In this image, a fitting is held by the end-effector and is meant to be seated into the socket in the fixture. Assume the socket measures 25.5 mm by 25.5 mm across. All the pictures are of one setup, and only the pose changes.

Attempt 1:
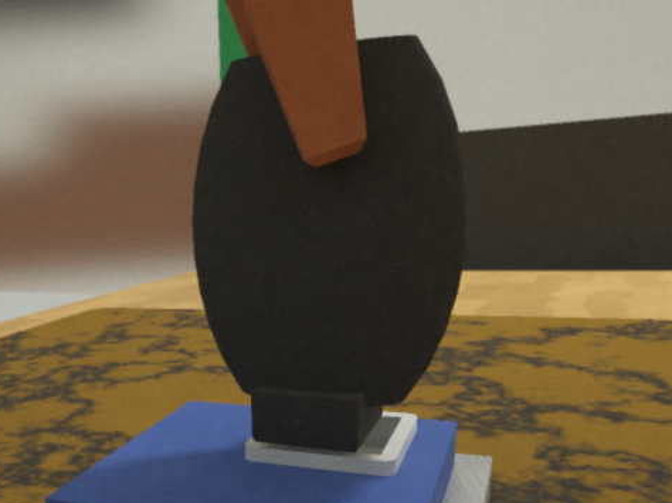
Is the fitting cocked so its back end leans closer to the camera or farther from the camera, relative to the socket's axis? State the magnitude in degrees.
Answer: 1 degree closer

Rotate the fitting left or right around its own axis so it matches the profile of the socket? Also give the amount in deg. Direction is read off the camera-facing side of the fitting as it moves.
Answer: 1 degree right

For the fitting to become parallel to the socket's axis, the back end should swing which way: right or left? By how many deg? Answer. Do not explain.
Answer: 0 degrees

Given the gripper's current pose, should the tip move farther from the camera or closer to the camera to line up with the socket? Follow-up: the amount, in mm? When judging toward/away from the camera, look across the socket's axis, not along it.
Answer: 4 mm farther

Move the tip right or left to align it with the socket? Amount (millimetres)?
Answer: 3 mm right

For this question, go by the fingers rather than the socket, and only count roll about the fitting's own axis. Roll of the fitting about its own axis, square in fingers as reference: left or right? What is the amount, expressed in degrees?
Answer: 22 degrees left
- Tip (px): (318, 430)

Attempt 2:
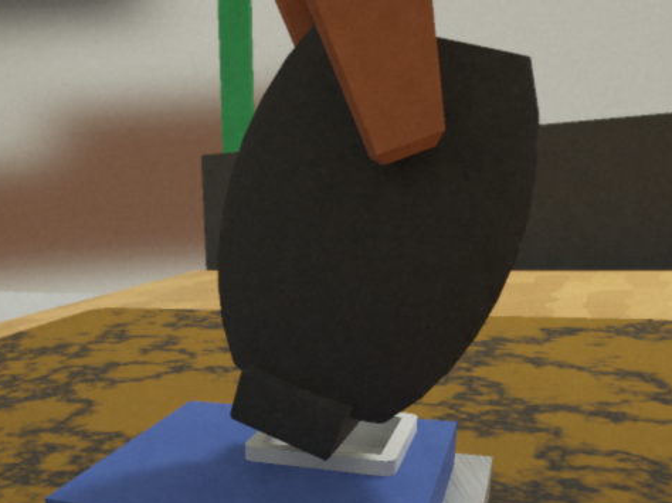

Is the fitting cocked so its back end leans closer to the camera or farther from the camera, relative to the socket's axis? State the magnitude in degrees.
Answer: 10 degrees closer

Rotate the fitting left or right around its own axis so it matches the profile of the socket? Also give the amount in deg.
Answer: 4 degrees right

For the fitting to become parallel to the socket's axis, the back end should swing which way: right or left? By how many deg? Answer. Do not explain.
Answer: 16 degrees left

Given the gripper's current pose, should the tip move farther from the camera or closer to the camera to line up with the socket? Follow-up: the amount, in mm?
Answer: 7 mm farther

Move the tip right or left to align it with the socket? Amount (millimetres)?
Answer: 8 mm right

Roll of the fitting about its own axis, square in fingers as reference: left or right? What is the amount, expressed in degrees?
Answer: 22 degrees left
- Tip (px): (296, 421)

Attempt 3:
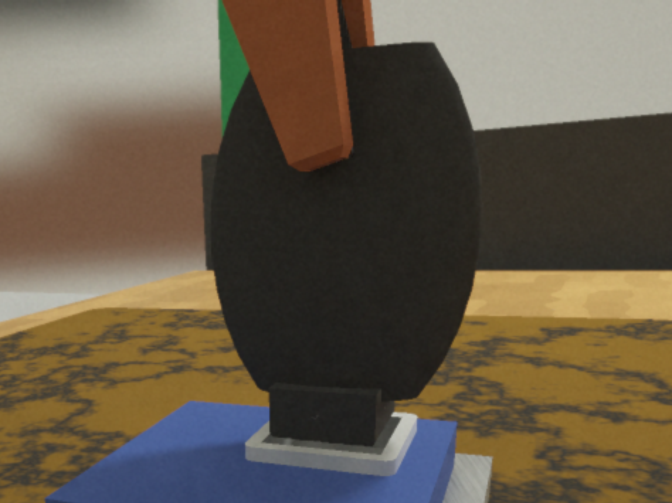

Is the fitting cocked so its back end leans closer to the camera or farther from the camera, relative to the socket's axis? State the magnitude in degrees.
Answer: 0 degrees

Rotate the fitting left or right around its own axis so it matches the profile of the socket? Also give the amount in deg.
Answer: 0 degrees

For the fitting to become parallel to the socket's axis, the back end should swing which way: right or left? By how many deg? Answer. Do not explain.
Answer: 0 degrees

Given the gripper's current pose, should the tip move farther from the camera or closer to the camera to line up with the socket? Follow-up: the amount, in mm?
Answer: 0 mm

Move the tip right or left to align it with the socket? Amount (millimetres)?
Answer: 0 mm

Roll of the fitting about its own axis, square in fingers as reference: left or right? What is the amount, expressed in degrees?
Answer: 0 degrees
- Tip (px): (333, 426)

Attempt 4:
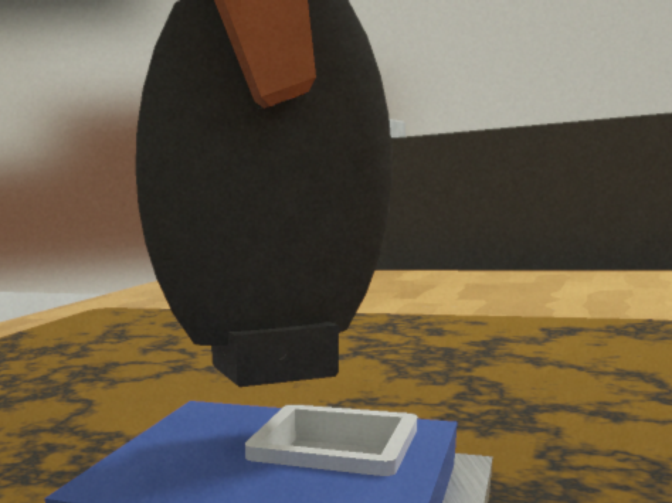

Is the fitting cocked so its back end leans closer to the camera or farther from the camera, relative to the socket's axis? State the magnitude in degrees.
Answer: 2 degrees farther

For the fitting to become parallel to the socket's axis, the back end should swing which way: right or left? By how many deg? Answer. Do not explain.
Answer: 1 degree right

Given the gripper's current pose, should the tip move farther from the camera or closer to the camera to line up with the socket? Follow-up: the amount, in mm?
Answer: 3 mm closer

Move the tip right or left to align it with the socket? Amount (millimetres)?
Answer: 14 mm right

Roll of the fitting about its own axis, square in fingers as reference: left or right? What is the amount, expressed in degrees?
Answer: 7 degrees right
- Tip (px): (272, 372)

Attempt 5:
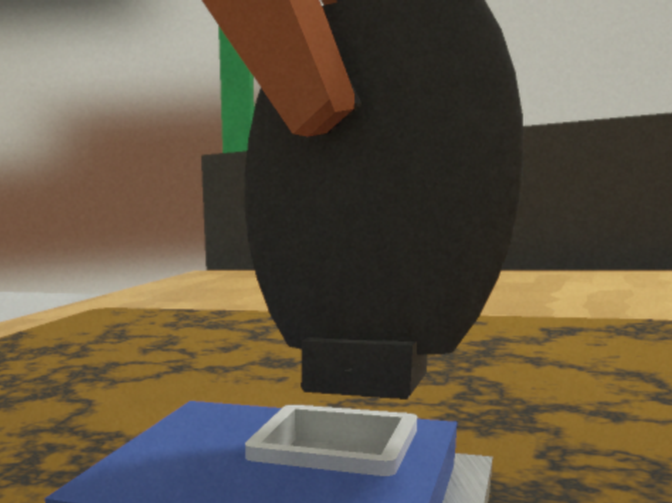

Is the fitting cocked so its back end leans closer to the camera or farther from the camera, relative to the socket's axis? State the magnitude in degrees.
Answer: 2 degrees farther

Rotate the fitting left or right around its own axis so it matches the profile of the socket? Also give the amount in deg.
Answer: 0 degrees

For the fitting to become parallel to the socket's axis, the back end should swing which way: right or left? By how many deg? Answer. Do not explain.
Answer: 1 degree left

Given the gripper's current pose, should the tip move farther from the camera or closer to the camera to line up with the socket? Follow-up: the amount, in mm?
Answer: 2 mm closer

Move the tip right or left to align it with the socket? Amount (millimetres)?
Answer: 7 mm left

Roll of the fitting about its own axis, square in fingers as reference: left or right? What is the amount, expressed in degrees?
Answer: 23 degrees right
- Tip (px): (365, 384)

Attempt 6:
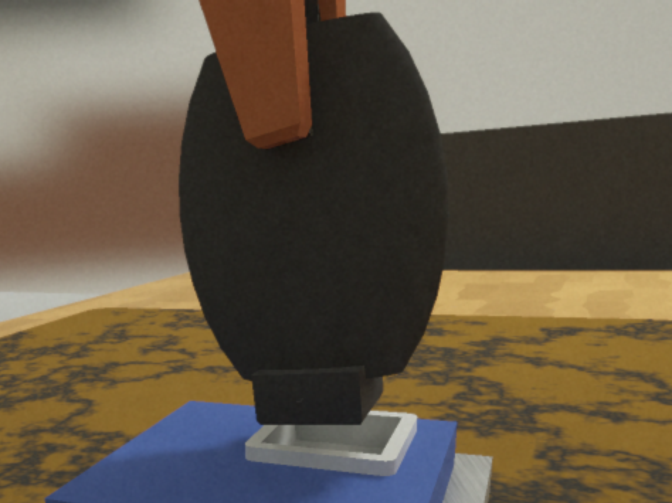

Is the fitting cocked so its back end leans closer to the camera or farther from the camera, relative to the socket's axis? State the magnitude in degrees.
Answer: 1 degree farther

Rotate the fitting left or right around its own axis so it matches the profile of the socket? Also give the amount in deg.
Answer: 0 degrees

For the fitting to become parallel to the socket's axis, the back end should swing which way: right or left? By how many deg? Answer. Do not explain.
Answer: 5 degrees right

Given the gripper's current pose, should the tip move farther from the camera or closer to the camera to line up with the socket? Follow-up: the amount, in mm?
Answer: 2 mm farther

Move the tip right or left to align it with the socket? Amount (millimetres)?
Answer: 3 mm right

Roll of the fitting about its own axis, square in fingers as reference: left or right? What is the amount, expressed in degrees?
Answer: 0 degrees
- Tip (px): (322, 410)

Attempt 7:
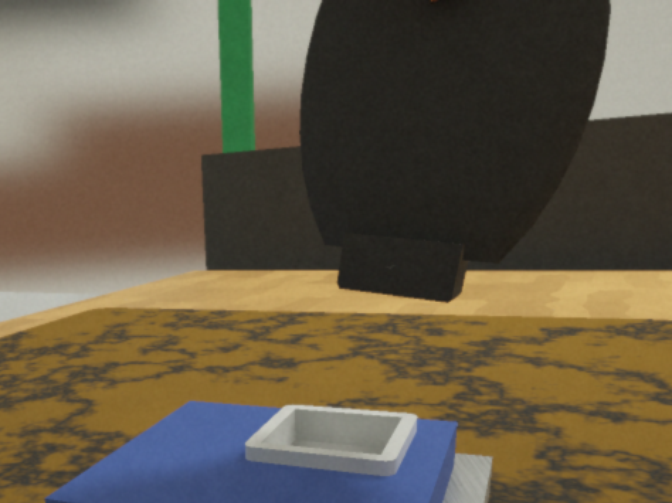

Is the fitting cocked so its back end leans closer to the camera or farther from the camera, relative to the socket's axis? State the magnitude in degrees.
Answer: 4 degrees farther

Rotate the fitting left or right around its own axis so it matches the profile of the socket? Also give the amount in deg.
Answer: 0 degrees

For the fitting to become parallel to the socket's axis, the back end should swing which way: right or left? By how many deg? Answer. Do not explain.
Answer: 8 degrees left

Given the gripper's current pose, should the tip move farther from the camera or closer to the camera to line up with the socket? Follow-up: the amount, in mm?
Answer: 4 mm closer

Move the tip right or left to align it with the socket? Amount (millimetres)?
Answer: 13 mm left
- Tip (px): (400, 292)

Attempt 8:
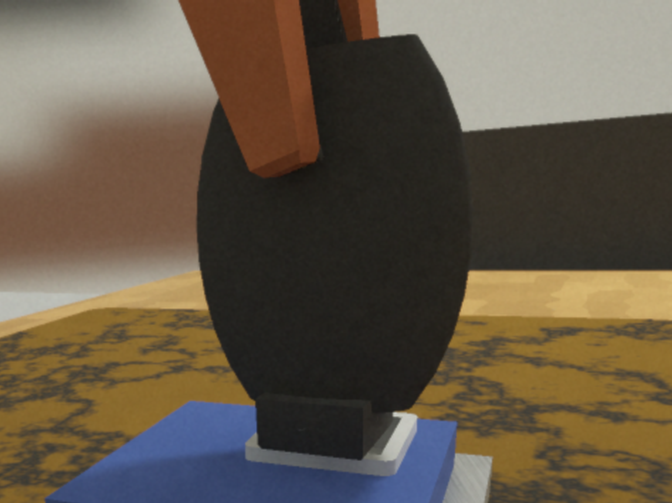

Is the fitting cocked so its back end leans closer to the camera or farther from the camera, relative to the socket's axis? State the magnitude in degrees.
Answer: 1 degree closer

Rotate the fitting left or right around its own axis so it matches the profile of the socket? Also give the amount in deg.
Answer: 5 degrees right

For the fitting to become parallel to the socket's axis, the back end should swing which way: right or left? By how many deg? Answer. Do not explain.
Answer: 1 degree right

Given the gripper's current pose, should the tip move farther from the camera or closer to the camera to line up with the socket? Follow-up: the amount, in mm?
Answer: 7 mm farther

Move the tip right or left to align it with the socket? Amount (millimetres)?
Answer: 1 mm right

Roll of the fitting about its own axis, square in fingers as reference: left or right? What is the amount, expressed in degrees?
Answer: 7 degrees right
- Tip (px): (326, 437)
